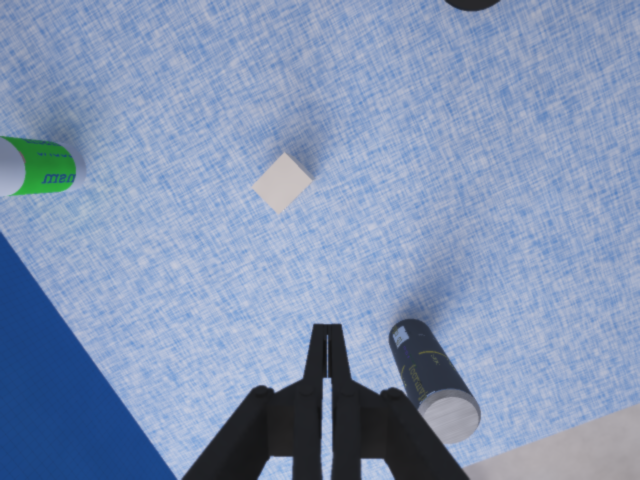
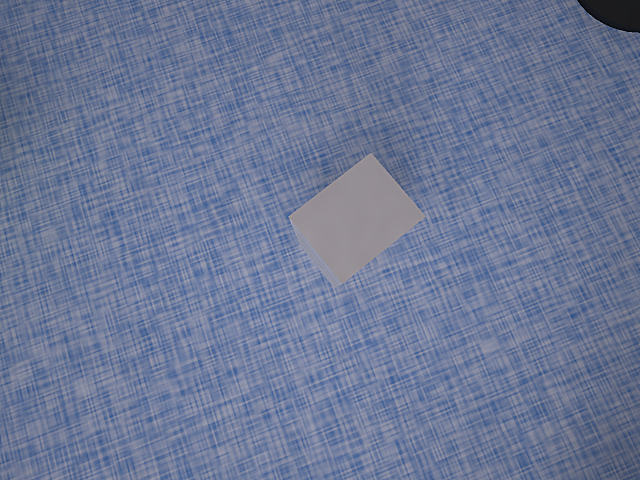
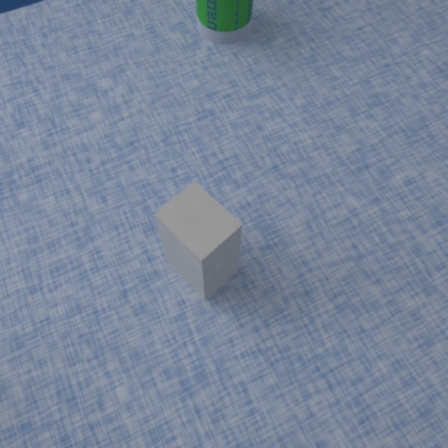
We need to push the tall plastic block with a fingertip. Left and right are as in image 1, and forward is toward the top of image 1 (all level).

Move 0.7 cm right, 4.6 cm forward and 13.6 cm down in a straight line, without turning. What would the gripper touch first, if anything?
Nothing
